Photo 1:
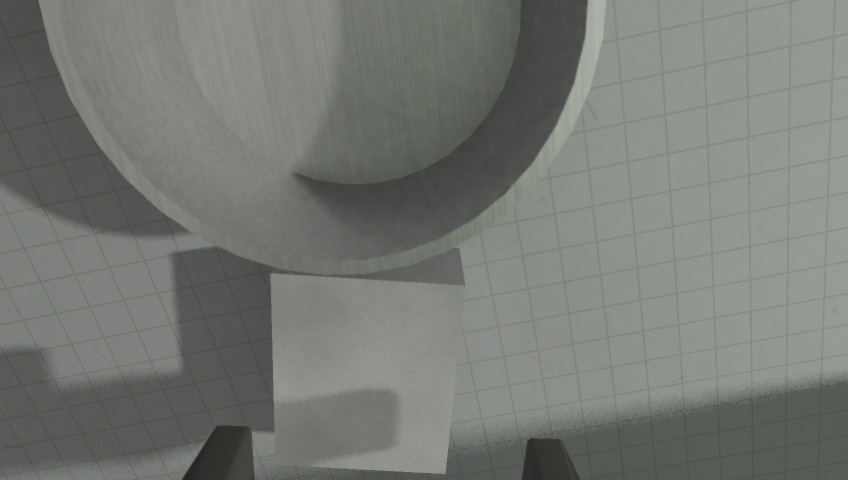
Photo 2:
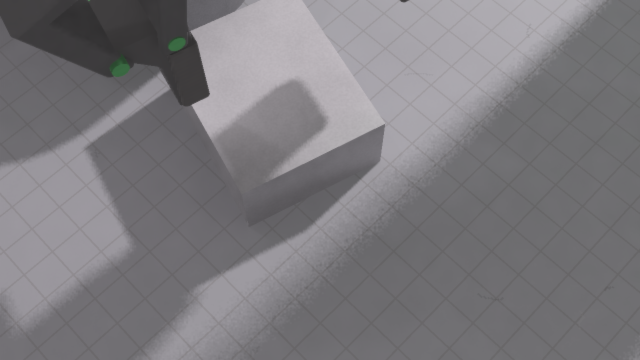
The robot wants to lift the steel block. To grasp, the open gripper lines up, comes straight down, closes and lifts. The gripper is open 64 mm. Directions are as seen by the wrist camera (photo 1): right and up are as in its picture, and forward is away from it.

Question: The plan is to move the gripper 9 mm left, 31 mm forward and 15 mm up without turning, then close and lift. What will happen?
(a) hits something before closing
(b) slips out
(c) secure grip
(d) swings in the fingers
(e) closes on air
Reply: c

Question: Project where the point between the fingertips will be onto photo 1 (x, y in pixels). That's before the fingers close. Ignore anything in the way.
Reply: (363, 372)

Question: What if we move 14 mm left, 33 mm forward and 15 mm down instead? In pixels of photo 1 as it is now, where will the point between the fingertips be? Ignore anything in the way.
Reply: (348, 472)

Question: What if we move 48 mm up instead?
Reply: (388, 263)
